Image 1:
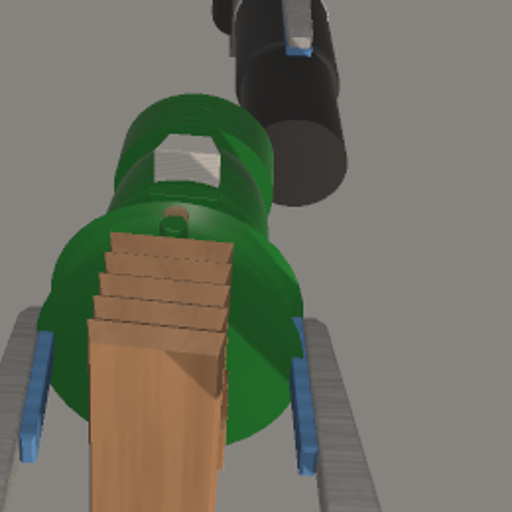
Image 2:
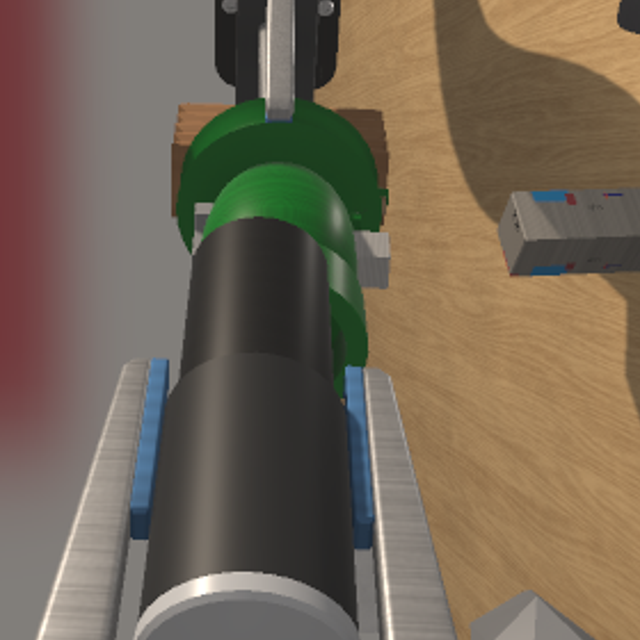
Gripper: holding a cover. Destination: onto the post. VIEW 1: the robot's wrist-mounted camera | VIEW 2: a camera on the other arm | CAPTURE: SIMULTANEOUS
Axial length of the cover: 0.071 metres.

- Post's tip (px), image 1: (294, 164)
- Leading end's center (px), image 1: (197, 158)
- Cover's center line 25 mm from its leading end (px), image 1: (185, 240)
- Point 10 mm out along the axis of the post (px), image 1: (297, 194)
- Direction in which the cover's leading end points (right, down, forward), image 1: [0.12, -0.44, 0.89]
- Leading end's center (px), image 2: (278, 350)
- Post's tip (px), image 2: (259, 272)
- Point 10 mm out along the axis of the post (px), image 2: (261, 232)
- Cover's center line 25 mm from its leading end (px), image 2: (278, 260)
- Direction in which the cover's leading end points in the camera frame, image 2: [-0.04, 0.39, -0.92]
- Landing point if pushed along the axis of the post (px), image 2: (277, 370)
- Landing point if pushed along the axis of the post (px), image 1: (198, 144)
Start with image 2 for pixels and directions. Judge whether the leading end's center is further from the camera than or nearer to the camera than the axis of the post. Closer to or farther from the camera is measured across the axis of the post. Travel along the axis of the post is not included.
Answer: Further
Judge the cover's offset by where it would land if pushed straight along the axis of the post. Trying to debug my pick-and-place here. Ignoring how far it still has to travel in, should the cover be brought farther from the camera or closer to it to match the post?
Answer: Closer
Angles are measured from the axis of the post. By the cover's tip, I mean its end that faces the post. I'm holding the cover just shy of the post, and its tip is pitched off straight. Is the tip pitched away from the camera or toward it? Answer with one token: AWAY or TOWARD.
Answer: TOWARD
